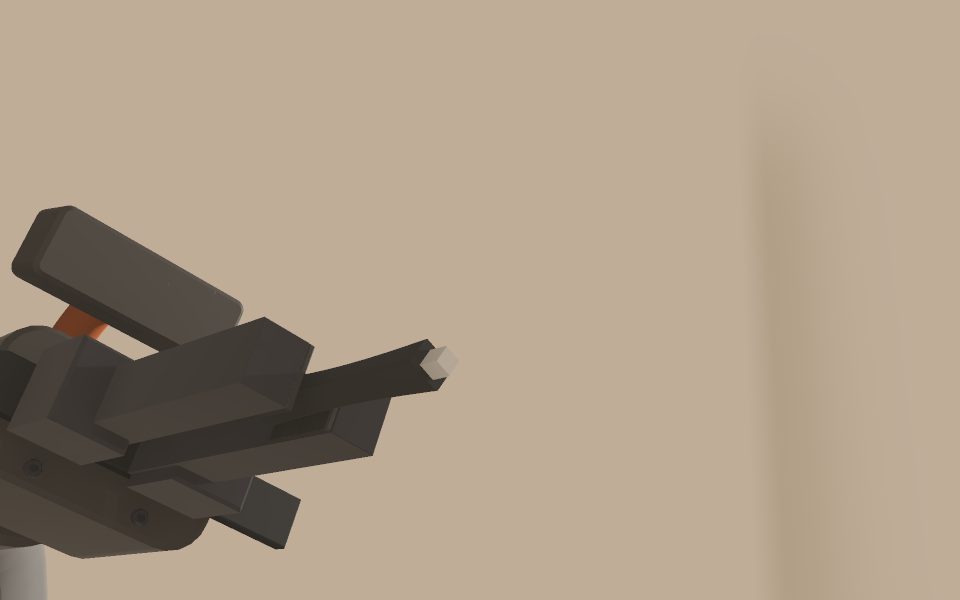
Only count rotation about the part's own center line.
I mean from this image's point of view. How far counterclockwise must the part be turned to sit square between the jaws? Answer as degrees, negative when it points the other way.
+18.2

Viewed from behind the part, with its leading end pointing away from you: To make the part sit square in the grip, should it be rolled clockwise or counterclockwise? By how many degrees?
18.2° clockwise

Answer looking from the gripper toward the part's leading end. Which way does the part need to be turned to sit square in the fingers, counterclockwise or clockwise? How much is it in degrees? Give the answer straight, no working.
18.2° clockwise
